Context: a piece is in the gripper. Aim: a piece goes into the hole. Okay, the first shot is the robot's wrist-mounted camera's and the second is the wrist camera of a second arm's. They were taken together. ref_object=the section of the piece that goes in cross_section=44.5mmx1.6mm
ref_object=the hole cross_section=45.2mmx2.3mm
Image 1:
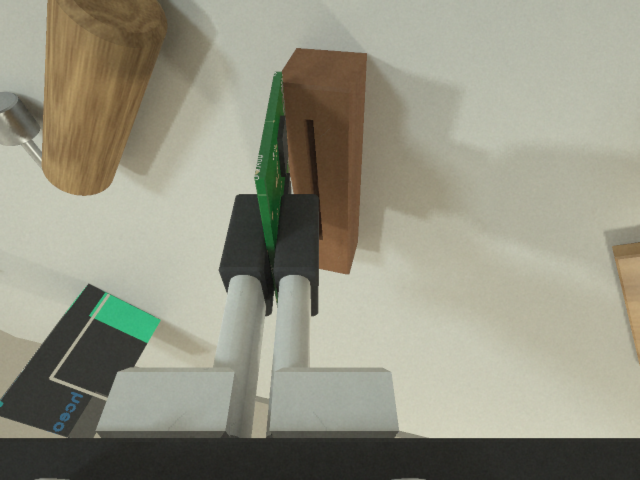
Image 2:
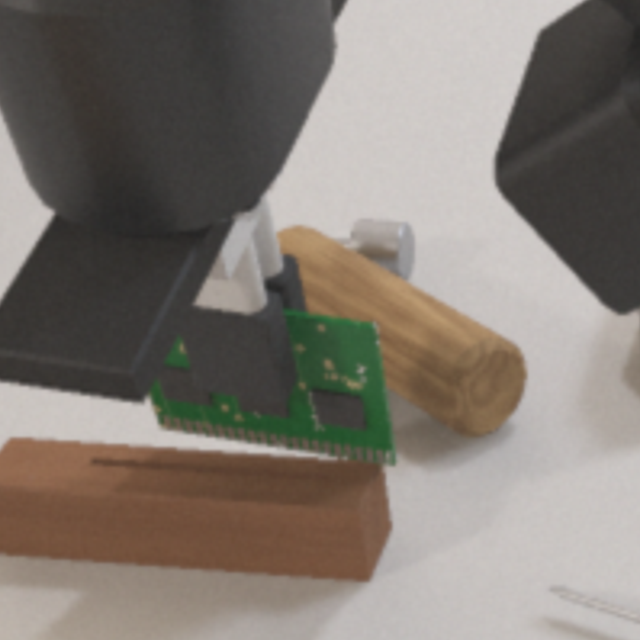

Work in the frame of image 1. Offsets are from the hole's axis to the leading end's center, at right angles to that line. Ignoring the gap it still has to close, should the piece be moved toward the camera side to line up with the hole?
No
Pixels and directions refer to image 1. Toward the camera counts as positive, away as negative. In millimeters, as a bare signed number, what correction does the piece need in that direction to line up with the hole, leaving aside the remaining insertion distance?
-8
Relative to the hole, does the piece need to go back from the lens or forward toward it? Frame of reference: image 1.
Back from the lens, 8 mm.
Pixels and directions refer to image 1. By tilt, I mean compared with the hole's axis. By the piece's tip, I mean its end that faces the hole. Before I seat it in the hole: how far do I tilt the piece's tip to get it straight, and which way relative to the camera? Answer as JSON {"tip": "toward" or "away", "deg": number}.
{"tip": "toward", "deg": 10}
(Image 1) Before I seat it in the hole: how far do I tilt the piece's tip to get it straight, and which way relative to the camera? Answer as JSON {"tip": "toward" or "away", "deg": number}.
{"tip": "toward", "deg": 10}
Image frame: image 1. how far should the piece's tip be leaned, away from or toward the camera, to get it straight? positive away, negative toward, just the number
-10°
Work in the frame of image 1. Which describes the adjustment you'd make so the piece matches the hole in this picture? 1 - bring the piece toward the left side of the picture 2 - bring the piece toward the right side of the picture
2
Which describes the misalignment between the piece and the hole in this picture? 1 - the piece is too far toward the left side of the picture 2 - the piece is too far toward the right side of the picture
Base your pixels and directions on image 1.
1
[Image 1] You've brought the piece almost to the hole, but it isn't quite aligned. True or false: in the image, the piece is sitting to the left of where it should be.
True
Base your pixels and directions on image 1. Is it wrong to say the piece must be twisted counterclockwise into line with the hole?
No
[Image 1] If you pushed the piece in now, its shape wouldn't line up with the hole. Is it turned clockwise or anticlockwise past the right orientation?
It's turned clockwise past it.
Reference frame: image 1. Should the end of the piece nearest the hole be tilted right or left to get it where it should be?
right
